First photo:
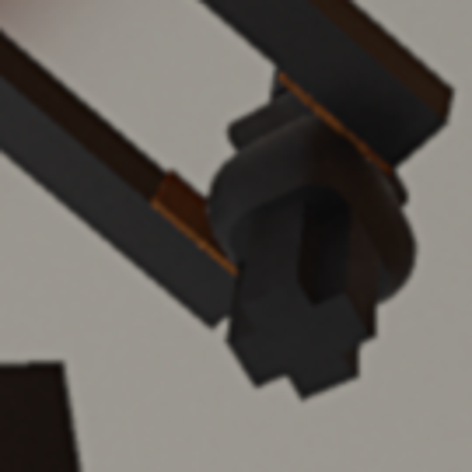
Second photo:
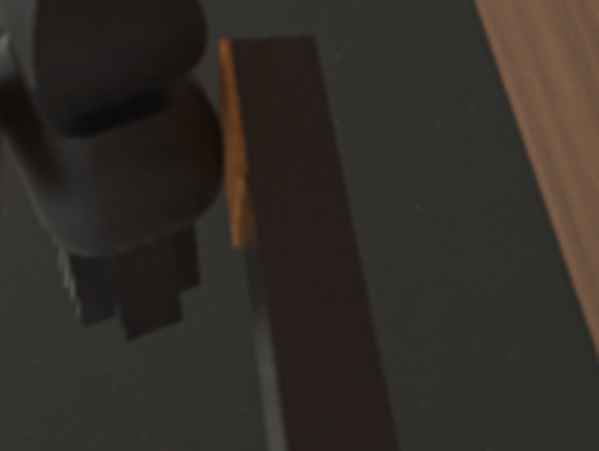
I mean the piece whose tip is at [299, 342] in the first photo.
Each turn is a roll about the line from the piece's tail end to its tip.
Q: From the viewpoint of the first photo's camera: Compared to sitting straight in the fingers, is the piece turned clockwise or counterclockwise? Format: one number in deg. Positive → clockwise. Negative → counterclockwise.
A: 19

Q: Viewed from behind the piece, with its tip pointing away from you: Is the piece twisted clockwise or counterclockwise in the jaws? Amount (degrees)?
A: Counterclockwise, 19 degrees

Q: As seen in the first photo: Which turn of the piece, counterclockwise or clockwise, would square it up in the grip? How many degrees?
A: Counterclockwise, 19 degrees

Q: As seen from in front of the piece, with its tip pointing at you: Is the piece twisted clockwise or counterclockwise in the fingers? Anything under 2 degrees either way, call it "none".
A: Clockwise
